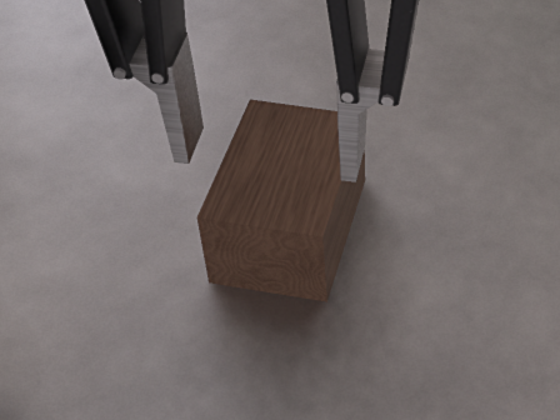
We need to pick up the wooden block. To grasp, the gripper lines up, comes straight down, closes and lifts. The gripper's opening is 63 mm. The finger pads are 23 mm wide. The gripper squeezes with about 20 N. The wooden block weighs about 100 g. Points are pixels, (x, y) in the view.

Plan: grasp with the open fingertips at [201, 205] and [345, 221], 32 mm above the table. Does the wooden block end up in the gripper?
Yes
